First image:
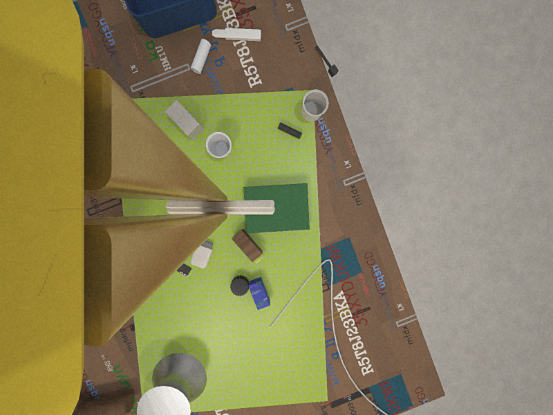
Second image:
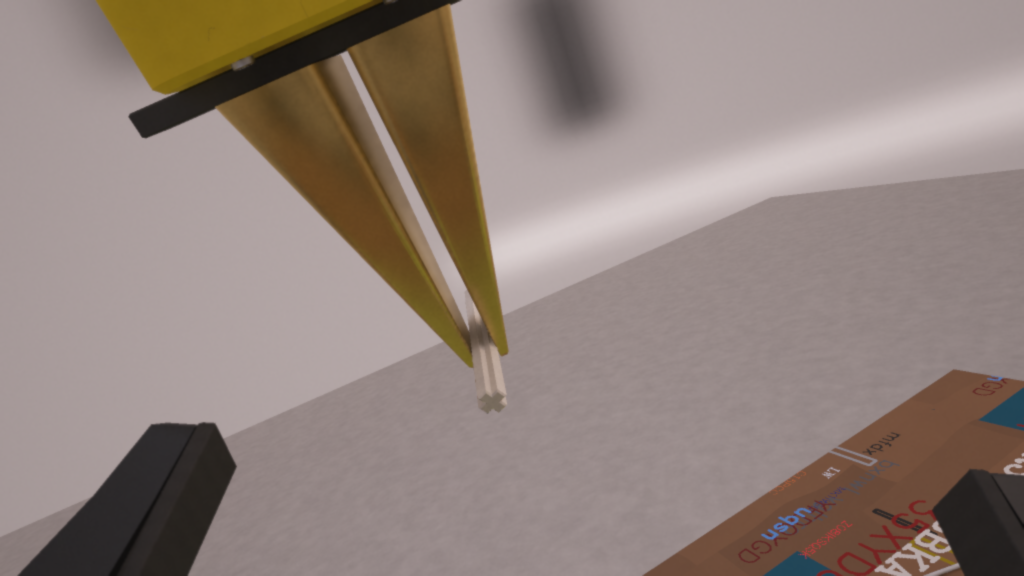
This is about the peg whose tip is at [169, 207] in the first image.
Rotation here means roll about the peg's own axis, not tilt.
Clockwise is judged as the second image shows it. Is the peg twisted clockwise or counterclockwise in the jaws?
counterclockwise
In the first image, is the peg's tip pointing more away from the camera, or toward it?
away
